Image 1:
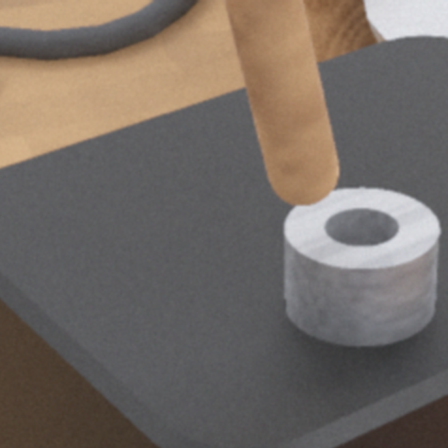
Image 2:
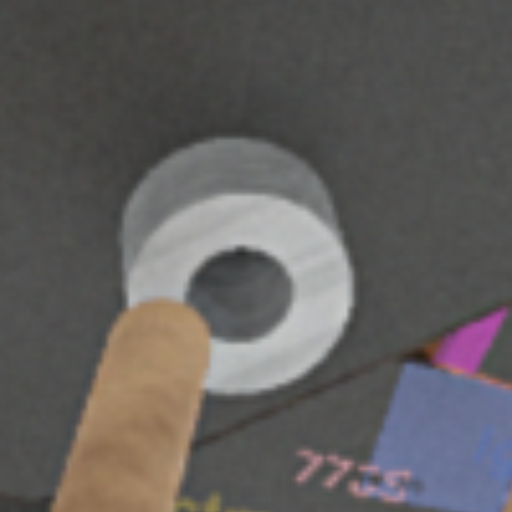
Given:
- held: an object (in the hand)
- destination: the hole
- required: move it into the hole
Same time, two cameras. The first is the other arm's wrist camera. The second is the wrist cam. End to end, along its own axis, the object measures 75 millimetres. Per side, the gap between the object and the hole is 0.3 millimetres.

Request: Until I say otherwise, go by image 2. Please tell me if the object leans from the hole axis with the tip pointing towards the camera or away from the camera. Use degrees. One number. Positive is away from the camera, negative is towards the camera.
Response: 2

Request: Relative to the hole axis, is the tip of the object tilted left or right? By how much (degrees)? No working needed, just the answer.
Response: right, 11°
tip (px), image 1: (310, 199)
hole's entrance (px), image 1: (361, 227)
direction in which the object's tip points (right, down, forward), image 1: [0.21, 0.74, 0.63]
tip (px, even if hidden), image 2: (166, 326)
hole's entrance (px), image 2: (239, 295)
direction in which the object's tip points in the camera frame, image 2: [0.18, -0.51, 0.84]
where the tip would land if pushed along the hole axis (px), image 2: (163, 300)
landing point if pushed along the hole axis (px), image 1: (310, 233)
